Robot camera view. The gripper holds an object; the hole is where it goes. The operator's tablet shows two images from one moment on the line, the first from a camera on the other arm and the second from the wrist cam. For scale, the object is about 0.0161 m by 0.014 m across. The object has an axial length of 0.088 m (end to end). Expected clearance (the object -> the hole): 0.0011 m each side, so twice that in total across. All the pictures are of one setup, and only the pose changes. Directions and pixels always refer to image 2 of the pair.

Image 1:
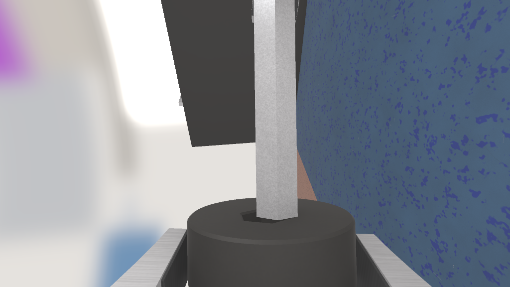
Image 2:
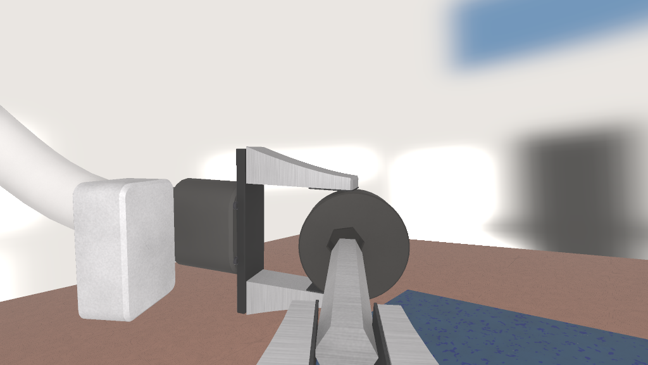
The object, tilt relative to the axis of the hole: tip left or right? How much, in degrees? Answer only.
1.1 degrees right
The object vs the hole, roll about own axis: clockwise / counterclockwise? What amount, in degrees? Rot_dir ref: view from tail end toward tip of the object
10.4 degrees clockwise
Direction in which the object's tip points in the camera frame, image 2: [0.07, -0.07, 1.00]

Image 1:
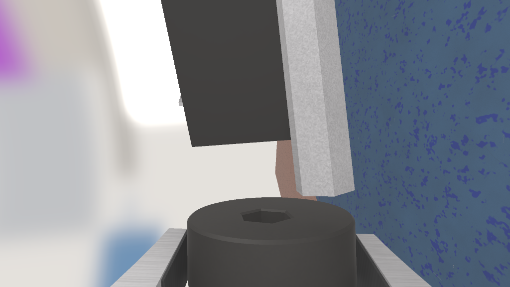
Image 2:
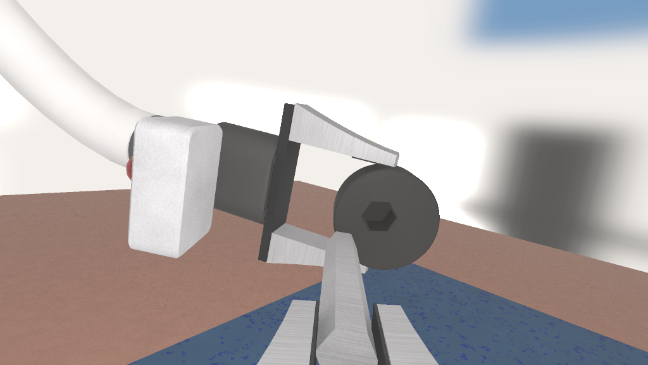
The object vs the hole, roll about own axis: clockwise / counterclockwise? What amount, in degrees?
6.8 degrees clockwise
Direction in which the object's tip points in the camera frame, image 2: [0.04, -0.12, 0.99]

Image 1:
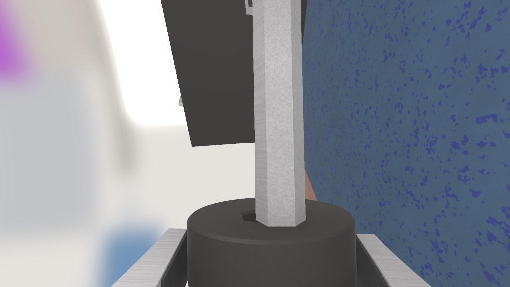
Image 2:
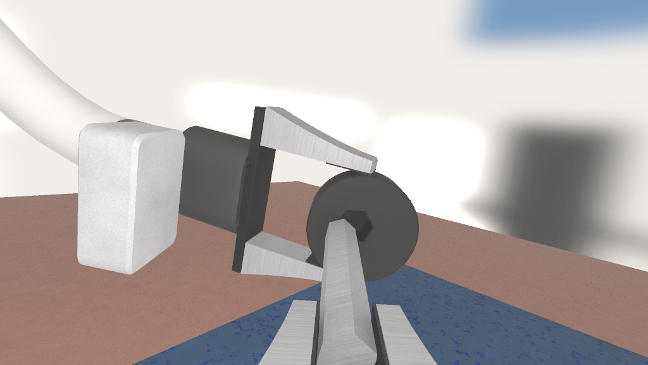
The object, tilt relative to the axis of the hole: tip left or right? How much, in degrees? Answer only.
0.0 degrees
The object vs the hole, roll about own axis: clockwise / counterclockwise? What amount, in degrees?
17.9 degrees counterclockwise
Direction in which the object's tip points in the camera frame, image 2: [0.03, -0.21, 0.98]
